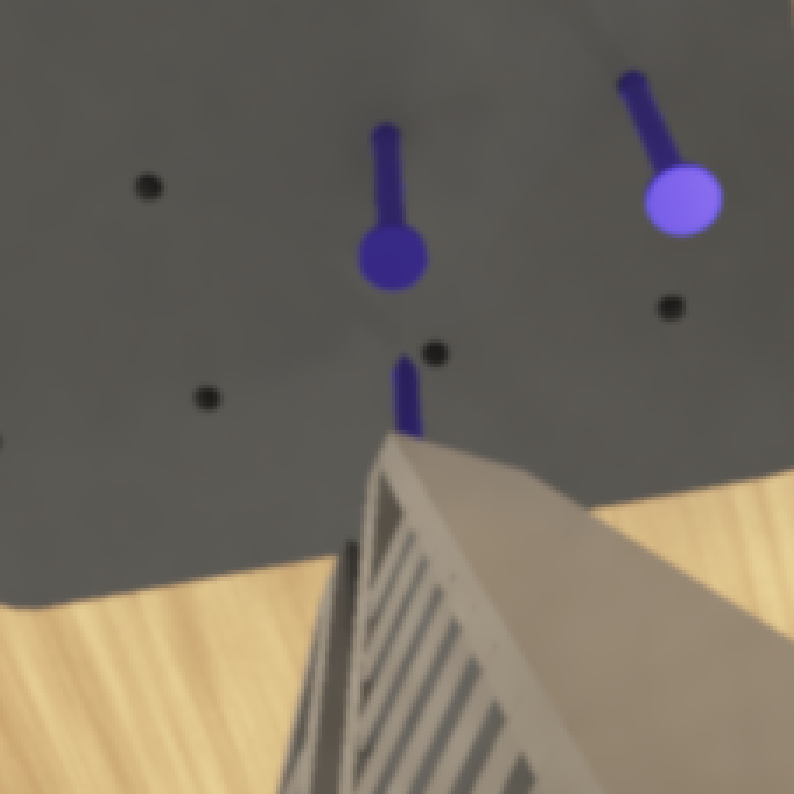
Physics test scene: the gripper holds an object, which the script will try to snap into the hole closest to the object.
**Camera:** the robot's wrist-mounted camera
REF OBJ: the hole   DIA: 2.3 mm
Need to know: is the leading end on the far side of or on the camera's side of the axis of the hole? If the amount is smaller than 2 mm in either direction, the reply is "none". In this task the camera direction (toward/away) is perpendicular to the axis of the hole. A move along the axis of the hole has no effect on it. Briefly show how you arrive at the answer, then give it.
Leading end at (404, 354), hole at (435, 354)
Gap along the axis ≈ 0.9 mm
Pushed straight in, it lands at (403, 348)
Its miss has a component of 7.6 px towards the camera
Scale that way ≈ 11.39 px/mm
Offset = 7.6 / 11.39 = 0.7 mm
Final answer: none
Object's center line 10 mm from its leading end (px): (408, 419)
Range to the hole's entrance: 15.2 cm
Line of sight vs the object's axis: 29°
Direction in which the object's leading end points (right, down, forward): [0.05, -0.43, 0.90]
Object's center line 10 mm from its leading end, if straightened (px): (407, 413)
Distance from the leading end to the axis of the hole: 2.5 mm
